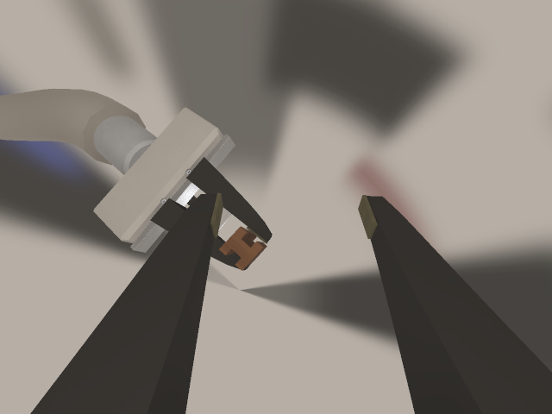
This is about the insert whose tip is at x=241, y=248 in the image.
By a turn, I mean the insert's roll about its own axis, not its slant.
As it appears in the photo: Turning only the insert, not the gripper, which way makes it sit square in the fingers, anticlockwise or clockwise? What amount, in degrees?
anticlockwise, 5°
